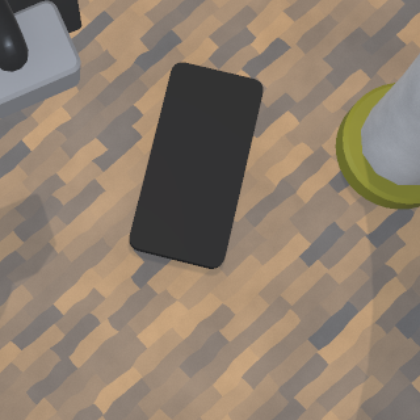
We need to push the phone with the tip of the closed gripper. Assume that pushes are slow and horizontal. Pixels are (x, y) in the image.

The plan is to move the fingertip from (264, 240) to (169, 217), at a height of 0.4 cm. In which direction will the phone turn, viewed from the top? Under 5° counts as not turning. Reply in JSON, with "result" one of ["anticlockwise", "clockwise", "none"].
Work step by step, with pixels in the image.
In the image, it goes mostly left.
The center of mass is at (196, 163).
The push's line passes below the center of mass.
Pushing left, below the center of mass, turns it clockwise.
Answer: {"result": "clockwise"}
